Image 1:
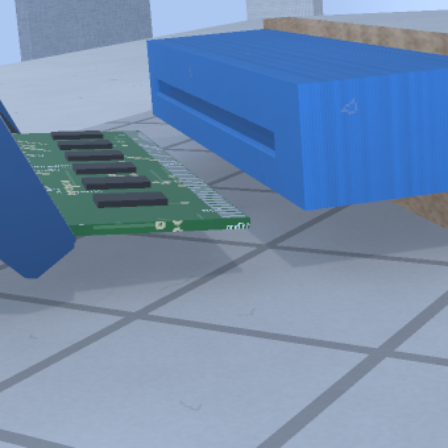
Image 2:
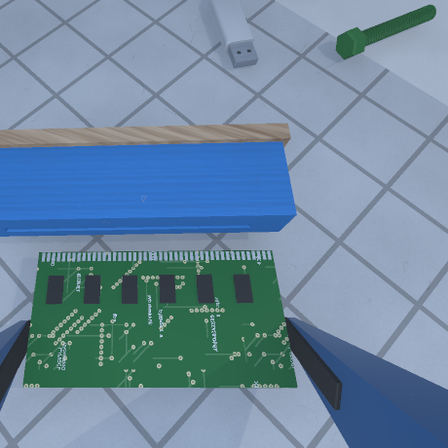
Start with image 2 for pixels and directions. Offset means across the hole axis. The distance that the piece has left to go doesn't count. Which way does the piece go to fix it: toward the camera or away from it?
Toward the camera, 9.2 mm.
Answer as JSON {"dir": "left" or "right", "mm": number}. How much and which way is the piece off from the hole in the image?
{"dir": "right", "mm": 10.4}
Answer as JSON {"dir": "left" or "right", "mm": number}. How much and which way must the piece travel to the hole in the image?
{"dir": "left", "mm": 10.4}
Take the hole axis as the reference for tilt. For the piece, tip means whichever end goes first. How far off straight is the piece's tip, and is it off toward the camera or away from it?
5°, away from the camera
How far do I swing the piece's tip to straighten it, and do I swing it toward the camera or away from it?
5°, toward the camera
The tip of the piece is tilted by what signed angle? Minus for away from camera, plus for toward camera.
-5°
